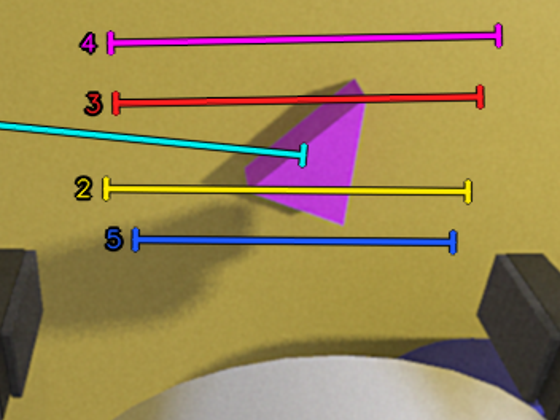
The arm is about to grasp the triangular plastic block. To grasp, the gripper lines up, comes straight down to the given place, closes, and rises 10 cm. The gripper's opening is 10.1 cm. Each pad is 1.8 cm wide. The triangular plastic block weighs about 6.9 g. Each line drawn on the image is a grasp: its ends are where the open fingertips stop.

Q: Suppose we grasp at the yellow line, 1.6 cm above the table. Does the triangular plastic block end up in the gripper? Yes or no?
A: No
